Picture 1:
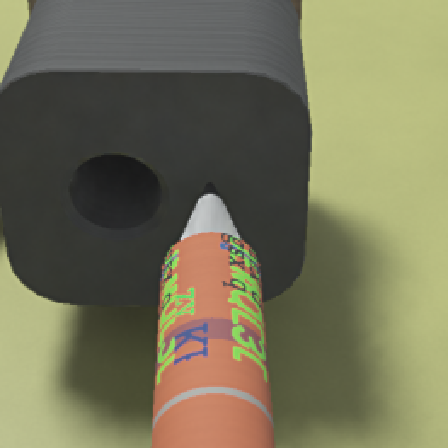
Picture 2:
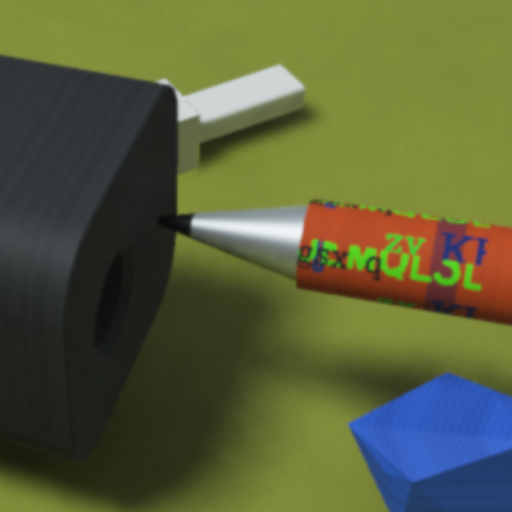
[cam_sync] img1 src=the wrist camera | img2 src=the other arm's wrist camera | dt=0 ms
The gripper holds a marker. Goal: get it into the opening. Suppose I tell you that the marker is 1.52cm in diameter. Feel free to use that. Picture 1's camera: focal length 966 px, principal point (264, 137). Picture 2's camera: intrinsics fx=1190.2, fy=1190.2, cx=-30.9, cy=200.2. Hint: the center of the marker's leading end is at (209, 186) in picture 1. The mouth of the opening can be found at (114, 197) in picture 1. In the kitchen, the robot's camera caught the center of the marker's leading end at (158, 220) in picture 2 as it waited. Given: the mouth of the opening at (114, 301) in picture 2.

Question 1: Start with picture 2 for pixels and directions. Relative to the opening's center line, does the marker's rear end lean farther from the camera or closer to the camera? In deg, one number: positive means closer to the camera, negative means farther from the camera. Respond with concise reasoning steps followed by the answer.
If it were straight, the marker would be seen about 77° from end-on
It's seen about 76° from end-on
Its rear end leans 77 - 76 = 1° closer to the camera, so its leading end points farther from the camera
=> 1
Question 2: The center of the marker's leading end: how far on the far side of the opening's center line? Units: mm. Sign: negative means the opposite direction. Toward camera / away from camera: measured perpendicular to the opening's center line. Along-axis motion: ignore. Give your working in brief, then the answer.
Picture 2: leading end at (158, 220), opening at (114, 301)
Picture 1: leading end at (209, 186), opening at (114, 197)
Let g be the gap along the axis, d the offset away from picture 2's camera, and s the offset downward in picture 2
s ≈ -15.2 mm
In picture 2 it looks 4.0 mm out along the axis: 0.97 g + 0.24 d + 0.01 s = 4.0
In picture 1 it looks 16.0 mm across the axis (right is positive): 0.83 d - 0.56 s = 16.0
Solving: g = 2.0 mm, d = 9.0 mm
=> 9.0
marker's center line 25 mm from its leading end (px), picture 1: (211, 272)
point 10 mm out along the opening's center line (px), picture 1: (108, 231)
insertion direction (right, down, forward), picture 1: [-0.02, -0.53, 0.85]
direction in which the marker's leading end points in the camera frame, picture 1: [-0.06, -0.49, 0.87]
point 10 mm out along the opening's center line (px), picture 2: (172, 315)
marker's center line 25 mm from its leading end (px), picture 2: (304, 243)
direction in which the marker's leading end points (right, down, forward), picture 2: [-0.91, -0.15, 0.39]
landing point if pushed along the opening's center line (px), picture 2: (147, 217)
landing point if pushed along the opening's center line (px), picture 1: (210, 179)
